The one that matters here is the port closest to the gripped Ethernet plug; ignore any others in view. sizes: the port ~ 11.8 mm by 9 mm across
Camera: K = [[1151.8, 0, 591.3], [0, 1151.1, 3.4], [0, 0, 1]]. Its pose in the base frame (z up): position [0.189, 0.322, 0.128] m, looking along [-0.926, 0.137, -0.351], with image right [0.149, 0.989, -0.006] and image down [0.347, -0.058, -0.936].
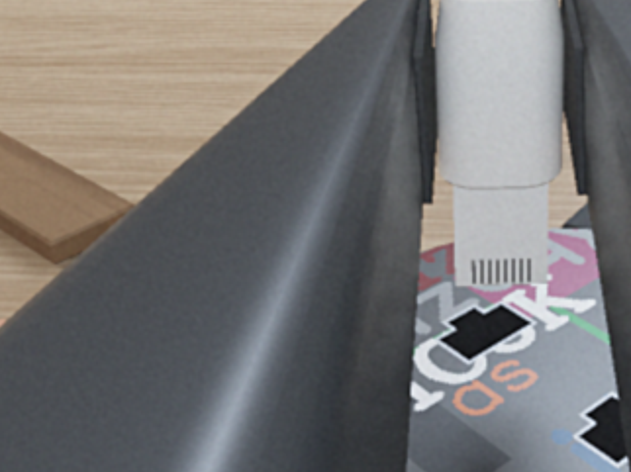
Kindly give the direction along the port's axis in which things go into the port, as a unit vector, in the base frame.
[0.00, 0.00, -1.00]

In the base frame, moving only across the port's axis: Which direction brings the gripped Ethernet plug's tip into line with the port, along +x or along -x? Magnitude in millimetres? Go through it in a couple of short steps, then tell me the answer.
Move right ≈ -2.4 mm, along [0.04, 1.00, 0.00]
Move to the far side ≈ 8.2 mm, along [-1.00, 0.04, 0.00]
x: -2.4 × 0.04 + 8.2 × -1.0 = -8.3 mm
Answer: 8.3 mm -x

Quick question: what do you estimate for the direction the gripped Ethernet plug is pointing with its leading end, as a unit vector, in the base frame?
[0.02, -0.03, -1.00]

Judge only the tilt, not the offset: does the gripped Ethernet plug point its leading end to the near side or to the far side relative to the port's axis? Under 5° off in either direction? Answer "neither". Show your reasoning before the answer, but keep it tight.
Leading end at (501,272)
30 mm back along its center line: (499,57)
If it were straight, that would be at (492,59)
The difference has a component of 2.1 px to the far side
At about 3.26 px/mm, that's 2.1 / 3.26 = 0.6 mm
Its top leans asin(0.6 / 30) = 1° that way, so its leading end points to the near side
Answer: neither

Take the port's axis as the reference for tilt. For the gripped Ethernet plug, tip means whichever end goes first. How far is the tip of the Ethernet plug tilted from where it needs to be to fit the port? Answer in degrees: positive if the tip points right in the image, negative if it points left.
-2°

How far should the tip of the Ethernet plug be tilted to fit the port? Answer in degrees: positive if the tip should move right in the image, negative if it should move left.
+2°

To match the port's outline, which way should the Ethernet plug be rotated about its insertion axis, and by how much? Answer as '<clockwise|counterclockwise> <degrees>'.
counterclockwise 40

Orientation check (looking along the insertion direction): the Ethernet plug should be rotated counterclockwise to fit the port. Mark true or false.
True

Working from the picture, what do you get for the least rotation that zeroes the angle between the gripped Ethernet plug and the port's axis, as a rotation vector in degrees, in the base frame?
[2, 1, 0]

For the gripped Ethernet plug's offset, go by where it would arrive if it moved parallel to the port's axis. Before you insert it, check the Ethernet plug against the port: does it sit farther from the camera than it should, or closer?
Closer

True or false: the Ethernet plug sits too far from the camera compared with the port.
False

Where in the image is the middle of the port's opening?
(485,331)

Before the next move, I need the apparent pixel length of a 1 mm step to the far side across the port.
4.4

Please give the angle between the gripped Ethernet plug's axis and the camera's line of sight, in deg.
58

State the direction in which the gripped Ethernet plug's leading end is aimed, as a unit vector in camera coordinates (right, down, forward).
[-0.02, 0.94, 0.33]

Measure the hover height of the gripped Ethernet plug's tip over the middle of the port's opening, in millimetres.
15.0

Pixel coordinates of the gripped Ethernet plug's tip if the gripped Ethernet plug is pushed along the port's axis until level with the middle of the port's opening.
(504,367)
